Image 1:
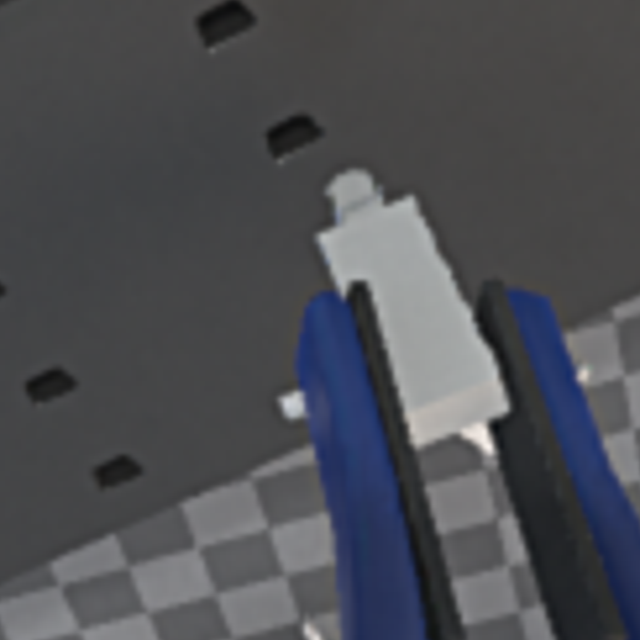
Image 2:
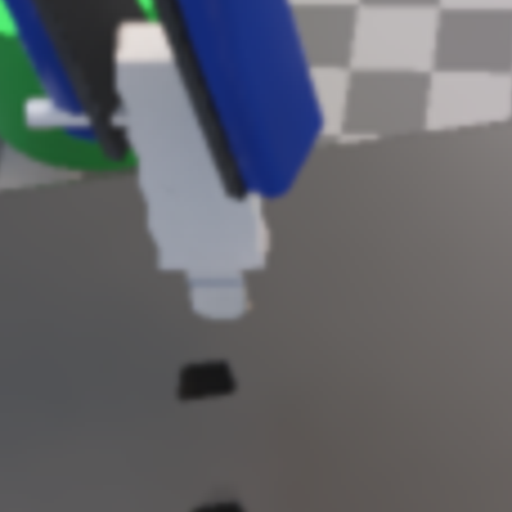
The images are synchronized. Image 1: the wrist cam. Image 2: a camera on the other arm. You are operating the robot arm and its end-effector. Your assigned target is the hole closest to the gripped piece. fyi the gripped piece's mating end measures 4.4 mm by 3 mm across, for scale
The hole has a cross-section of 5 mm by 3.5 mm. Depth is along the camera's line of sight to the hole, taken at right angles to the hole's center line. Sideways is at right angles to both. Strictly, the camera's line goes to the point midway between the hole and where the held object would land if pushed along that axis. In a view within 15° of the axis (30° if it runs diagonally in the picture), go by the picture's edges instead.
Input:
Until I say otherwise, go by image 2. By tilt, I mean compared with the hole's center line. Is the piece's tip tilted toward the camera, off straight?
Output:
Yes.

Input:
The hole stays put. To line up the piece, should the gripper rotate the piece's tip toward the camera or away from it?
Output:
Rotate the tip 2.1° away from the camera.

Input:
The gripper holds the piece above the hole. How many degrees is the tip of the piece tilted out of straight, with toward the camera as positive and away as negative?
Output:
+2.1°

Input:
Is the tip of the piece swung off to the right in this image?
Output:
No.

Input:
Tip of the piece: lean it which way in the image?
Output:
Right

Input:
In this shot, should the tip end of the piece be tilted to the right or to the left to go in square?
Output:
It should be tilted to the right.

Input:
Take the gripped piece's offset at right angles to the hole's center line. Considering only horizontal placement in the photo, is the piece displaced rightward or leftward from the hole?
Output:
It's displaced rightward.
